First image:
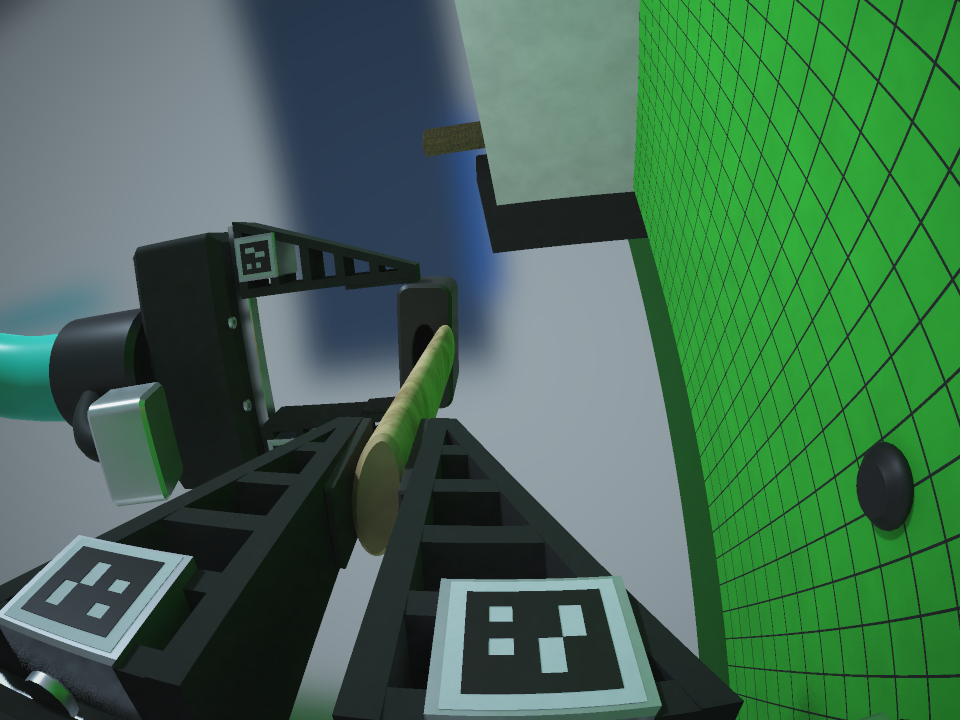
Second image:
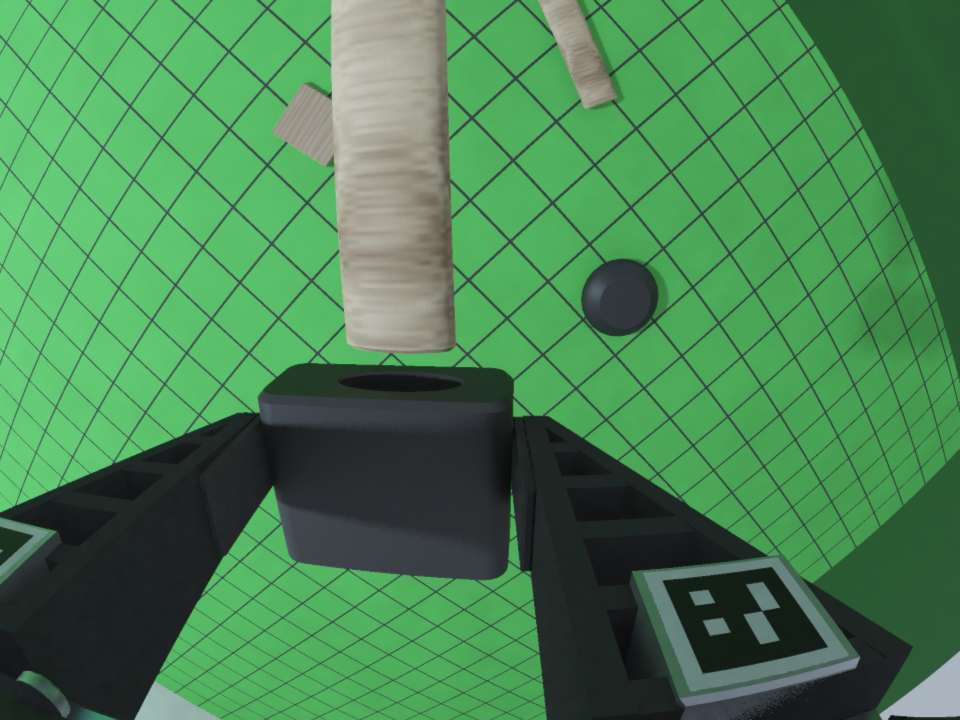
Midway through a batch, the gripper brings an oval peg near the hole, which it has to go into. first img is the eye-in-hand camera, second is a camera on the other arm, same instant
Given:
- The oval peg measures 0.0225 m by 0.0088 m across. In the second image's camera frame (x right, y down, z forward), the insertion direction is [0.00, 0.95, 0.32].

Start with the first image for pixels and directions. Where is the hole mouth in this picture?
[425, 355]
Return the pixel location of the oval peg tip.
[442, 355]
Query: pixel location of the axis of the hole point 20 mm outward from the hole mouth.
[418, 368]
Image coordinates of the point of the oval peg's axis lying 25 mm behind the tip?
[434, 371]
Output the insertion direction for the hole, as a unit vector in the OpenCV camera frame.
[0.02, -0.23, 0.97]
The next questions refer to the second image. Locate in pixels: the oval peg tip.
[400, 347]
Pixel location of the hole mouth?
[399, 381]
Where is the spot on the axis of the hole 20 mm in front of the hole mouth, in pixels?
[394, 273]
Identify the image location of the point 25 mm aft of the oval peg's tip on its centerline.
[392, 217]
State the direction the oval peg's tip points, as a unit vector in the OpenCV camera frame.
[0.02, 0.95, 0.32]
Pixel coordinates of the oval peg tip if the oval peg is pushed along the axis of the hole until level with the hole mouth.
[401, 368]
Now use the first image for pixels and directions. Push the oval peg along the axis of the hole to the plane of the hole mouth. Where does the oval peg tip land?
[443, 352]
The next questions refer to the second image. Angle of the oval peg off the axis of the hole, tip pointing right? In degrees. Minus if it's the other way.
+1
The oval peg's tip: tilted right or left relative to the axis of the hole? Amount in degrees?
right, 1°
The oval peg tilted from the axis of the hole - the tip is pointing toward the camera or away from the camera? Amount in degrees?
0°
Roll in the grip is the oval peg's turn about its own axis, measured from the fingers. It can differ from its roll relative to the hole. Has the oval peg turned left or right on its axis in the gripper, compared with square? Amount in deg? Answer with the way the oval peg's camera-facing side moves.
left, 9°
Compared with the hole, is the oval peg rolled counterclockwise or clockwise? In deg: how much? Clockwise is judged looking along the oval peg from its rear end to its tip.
clockwise, 9°
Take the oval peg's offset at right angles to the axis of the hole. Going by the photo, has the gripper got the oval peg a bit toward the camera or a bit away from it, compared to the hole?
A bit away from the camera, 6.7 mm.
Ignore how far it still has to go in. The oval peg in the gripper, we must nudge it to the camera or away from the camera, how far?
To the camera, 6.7 mm.
